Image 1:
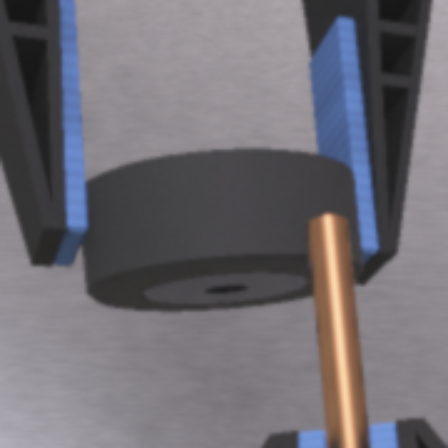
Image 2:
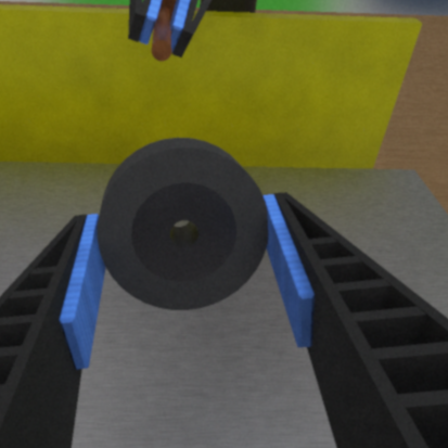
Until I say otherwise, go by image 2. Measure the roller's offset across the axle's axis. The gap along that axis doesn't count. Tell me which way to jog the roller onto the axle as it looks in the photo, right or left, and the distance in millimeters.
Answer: Left, 3 millimeters

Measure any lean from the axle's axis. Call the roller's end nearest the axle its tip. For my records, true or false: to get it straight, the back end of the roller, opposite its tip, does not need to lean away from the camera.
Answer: False

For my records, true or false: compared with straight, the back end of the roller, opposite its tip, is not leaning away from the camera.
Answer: True

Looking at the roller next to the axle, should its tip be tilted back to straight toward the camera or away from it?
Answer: Its tip should be tilted back toward the camera.

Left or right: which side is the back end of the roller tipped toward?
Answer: Right

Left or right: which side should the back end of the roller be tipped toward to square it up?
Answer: Left

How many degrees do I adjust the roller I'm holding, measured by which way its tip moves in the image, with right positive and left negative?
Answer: 4°

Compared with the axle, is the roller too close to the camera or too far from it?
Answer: Too far

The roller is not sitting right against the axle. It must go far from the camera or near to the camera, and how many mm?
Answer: Near to the camera, by 34 mm.
